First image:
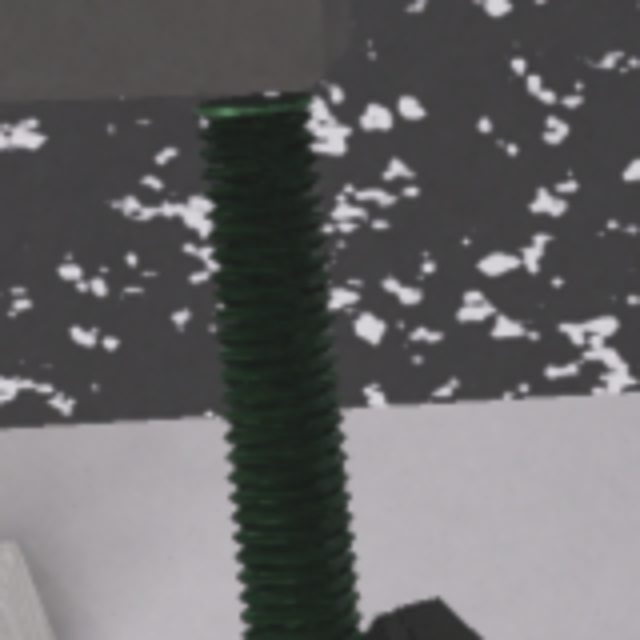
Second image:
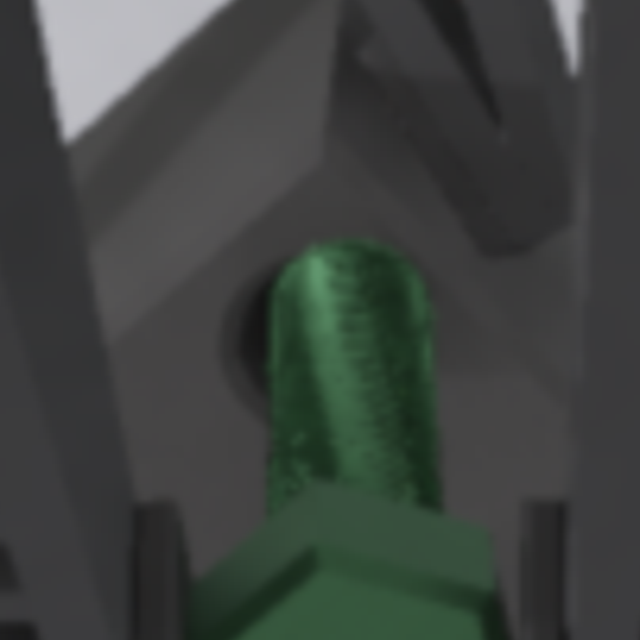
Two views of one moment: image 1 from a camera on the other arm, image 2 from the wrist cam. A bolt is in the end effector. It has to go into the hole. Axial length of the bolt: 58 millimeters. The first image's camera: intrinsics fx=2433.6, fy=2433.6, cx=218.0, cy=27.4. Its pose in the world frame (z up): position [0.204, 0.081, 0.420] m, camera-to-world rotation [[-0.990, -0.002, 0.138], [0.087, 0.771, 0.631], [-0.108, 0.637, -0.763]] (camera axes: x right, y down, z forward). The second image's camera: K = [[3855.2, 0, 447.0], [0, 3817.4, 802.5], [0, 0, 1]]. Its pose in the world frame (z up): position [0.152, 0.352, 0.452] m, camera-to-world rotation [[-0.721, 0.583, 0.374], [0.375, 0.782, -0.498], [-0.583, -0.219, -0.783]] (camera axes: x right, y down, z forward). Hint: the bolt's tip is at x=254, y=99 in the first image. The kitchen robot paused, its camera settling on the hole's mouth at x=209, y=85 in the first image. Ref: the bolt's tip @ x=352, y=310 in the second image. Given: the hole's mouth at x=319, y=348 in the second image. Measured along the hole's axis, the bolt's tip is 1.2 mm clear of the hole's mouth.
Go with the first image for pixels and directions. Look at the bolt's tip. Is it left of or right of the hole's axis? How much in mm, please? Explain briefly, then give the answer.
Tip at x=254, y=99, hole at x=209, y=85
Gap along the axis ≈ 1.2 mm
Pushed straight in, it lands at x=253, y=84
Its miss has a component of 44.0 px right
Scale that way ≈ 12.57 px/mm
Offset = 44.0 / 12.57 = 3.5 mm
So: Right, 3.5 mm
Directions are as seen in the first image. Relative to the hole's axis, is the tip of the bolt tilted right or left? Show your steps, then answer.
Tip at x=254, y=99
30 mm back along its center line: x=288, y=471
If it were straight, that would be at x=271, y=473
The difference has a component of 16.5 px right
At about 12.5 px/mm, that's 16.5 / 12.5 = 1.3 mm
Its rear end leans asin(1.3 / 30) = 2° that way, so its tip points left
So: Left
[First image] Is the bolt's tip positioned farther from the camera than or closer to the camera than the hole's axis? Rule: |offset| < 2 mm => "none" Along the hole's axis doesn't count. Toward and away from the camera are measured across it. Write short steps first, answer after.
The first image: tip at x=254, y=99, hole at x=209, y=85
The second image: tip at x=352, y=310, hole at x=319, y=348
Let g be the gap along the axis, d the offset away from the first image's camera, and s the offset to the right in the first image
s ≈ 3.5 mm
In the first image it looks 1.3 mm out along the axis: 1.0 g - 0.08 d = 1.3
In the second image it looks -2.5 mm out along the axis: 0.37 g + 0.68 d - 0.63 s = -2.5
Solving: g = 1.2 mm, d = -1.1 mm
So: none
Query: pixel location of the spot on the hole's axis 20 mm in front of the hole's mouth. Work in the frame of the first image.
x=221, y=333
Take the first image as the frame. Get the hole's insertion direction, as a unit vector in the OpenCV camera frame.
[-0.05, -1.00, -0.05]
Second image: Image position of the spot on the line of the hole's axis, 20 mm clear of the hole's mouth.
x=304, y=475
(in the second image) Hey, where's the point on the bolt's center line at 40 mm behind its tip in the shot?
x=355, y=568
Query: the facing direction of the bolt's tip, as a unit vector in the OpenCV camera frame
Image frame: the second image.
[-0.03, -0.46, 0.89]
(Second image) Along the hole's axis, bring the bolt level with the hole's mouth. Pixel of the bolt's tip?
x=353, y=304
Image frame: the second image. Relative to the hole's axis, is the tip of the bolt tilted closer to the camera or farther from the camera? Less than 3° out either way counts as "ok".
ok
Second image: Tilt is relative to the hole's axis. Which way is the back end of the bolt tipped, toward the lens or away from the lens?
Toward the lens
